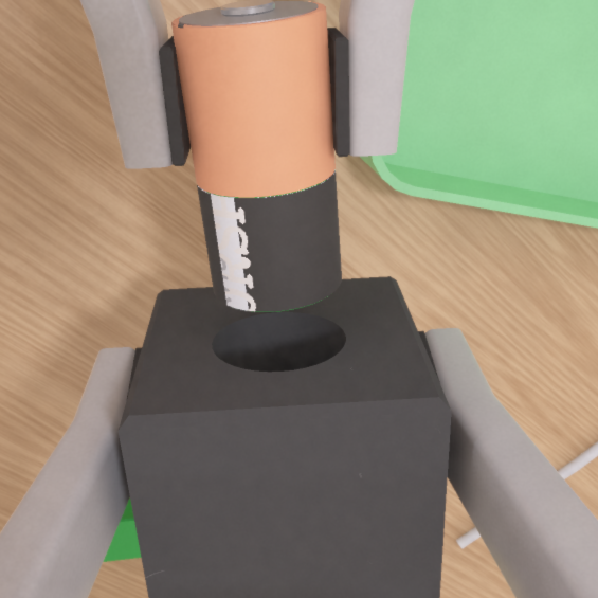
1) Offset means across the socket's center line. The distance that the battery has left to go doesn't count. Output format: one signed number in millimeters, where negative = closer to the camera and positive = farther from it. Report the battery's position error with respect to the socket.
5.0

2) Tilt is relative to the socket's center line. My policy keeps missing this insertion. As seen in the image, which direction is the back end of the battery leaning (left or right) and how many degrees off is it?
Left, 3 degrees

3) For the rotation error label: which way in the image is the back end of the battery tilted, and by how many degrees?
Left, 3°

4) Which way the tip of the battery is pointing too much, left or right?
It points too much to the right.

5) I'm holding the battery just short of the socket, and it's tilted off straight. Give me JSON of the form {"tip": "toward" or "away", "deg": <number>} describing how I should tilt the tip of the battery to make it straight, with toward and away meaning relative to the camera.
{"tip": "toward", "deg": 3}
